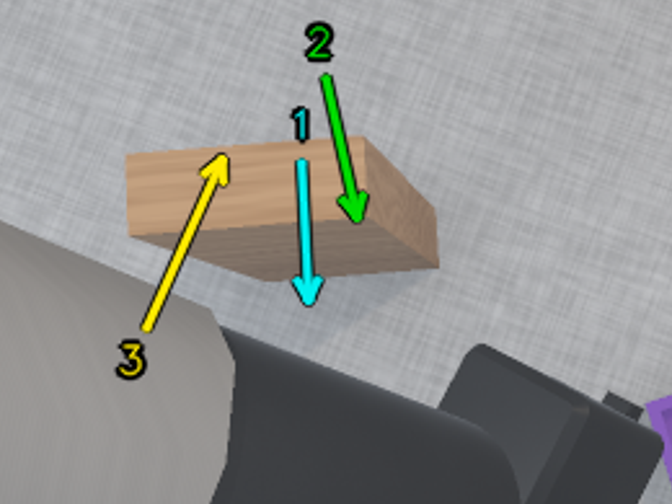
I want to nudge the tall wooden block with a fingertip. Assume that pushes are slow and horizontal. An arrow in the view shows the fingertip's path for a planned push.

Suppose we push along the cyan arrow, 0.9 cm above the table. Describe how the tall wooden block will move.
It slides, and turns counterclockwise by about 50° (seen from above).
